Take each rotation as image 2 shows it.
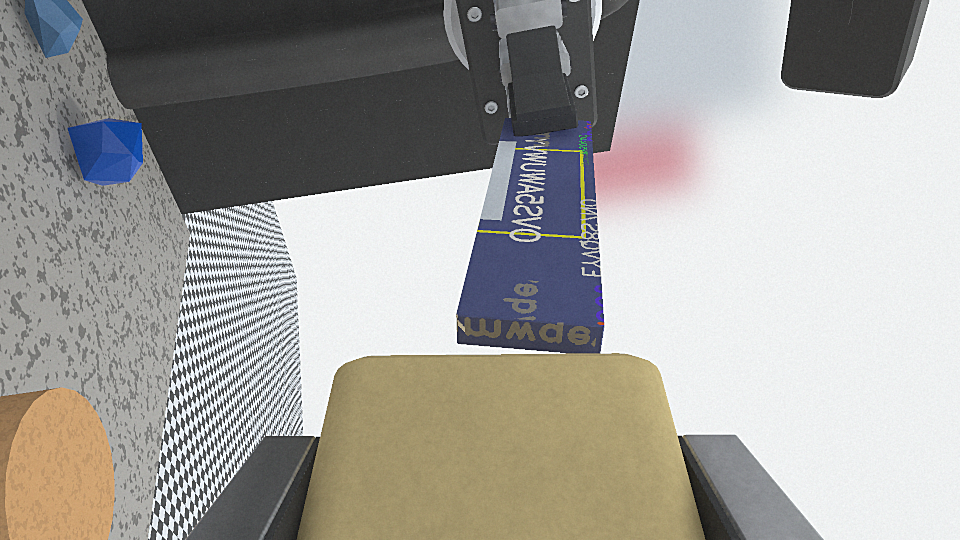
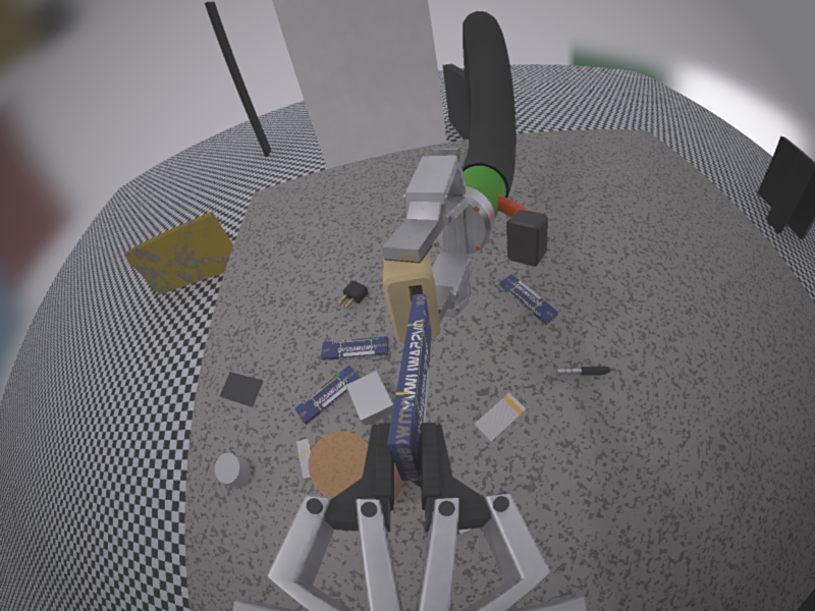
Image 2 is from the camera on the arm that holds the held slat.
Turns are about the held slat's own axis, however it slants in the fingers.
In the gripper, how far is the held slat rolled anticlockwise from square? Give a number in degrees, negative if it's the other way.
9
